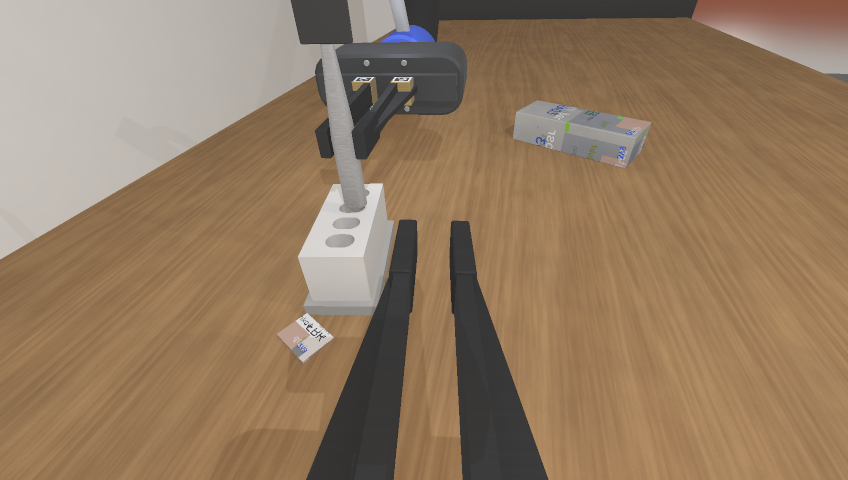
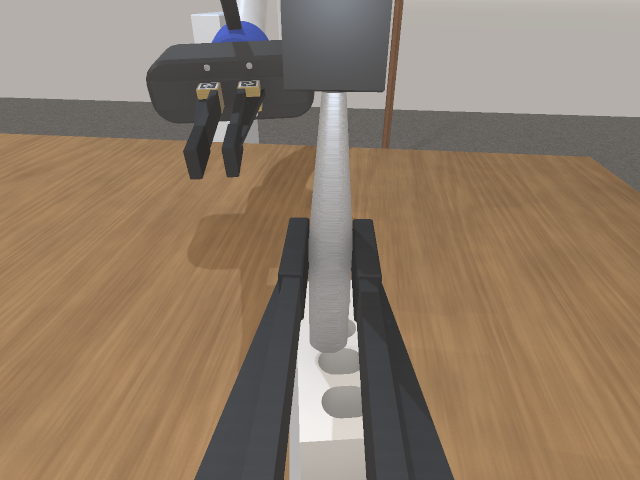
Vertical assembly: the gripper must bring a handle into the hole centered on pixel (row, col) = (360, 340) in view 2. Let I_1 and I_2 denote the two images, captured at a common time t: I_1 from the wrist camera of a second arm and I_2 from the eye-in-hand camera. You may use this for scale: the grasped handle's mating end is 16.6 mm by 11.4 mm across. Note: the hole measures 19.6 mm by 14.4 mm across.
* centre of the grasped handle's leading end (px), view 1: [356, 208]
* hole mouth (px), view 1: [352, 207]
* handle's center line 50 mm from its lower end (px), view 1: [345, 144]
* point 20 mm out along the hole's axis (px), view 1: [347, 184]
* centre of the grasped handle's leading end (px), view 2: [328, 347]
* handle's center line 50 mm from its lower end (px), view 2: [330, 253]
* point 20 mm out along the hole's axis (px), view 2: [342, 327]
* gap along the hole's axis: 3 mm
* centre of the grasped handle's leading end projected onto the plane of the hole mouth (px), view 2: [328, 351]
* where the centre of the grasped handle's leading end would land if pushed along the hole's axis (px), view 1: [357, 211]
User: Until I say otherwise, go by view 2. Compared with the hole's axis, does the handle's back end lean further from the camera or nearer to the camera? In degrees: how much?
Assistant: 0°
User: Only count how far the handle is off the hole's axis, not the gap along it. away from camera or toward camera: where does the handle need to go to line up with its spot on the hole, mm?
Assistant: toward camera, 5 mm
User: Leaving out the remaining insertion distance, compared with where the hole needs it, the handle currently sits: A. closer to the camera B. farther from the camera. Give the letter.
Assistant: B
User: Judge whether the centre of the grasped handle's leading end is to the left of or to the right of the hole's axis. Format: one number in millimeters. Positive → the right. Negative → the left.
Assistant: -6
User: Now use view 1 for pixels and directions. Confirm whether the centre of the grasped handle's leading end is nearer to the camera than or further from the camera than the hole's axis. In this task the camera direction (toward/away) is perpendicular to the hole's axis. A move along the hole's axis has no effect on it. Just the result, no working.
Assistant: nearer
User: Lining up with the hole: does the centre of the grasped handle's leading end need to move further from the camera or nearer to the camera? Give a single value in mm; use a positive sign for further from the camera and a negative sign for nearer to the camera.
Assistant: +7
